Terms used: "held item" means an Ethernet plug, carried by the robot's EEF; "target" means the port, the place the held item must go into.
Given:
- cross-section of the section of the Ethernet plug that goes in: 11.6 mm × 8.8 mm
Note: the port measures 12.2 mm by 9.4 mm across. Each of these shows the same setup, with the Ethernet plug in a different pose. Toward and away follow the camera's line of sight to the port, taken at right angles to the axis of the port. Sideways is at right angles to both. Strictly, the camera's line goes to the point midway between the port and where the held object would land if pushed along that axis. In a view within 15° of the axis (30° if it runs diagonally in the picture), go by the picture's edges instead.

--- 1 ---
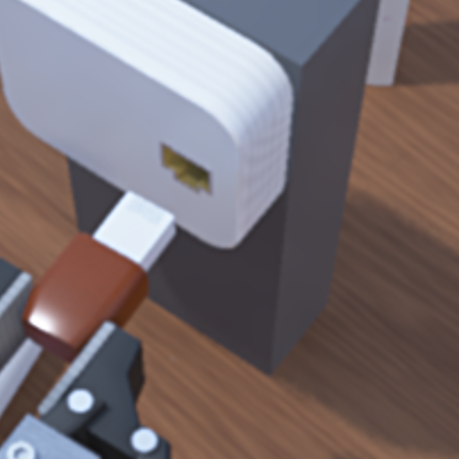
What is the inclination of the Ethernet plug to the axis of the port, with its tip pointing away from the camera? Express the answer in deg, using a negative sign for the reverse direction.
1
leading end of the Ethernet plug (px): (152, 212)
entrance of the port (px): (186, 168)
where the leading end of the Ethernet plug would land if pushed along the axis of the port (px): (186, 172)

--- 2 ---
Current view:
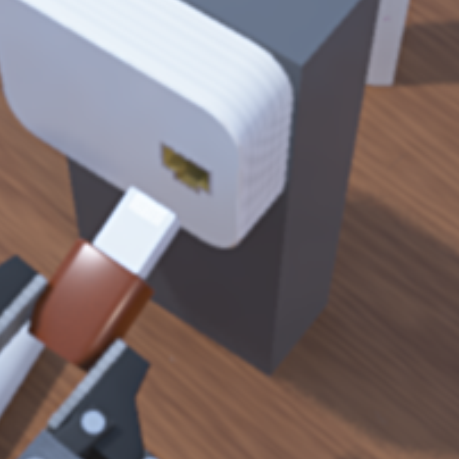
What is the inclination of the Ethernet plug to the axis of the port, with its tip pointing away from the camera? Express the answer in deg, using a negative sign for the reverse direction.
-19
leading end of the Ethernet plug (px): (157, 205)
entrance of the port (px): (186, 168)
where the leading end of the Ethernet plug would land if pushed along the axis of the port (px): (192, 165)

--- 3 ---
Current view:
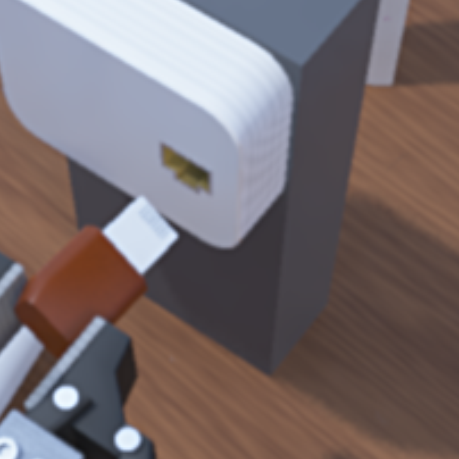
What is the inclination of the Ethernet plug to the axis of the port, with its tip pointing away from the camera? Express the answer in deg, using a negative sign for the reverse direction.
8
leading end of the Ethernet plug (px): (154, 220)
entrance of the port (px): (186, 168)
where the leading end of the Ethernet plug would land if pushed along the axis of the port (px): (187, 183)

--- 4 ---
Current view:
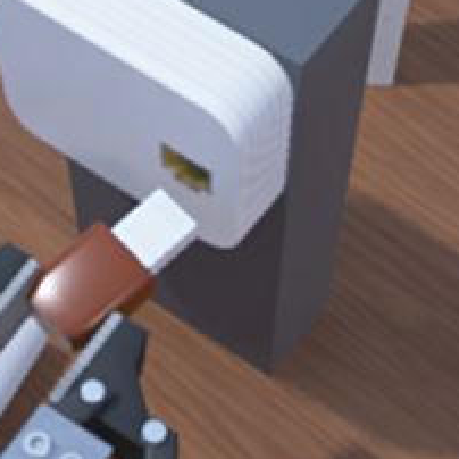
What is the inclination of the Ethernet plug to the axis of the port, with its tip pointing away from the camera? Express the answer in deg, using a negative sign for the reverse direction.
-11
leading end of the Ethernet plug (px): (178, 212)
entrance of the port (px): (186, 168)
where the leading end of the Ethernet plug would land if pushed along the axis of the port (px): (199, 188)

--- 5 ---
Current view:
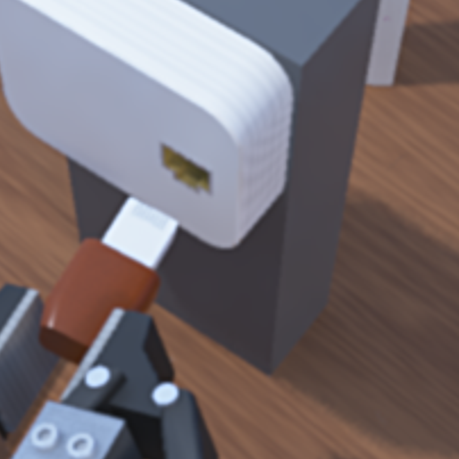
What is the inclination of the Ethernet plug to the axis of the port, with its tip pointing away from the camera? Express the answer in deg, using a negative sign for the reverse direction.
9
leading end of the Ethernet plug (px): (152, 217)
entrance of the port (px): (186, 168)
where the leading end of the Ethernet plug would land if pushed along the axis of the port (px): (185, 179)
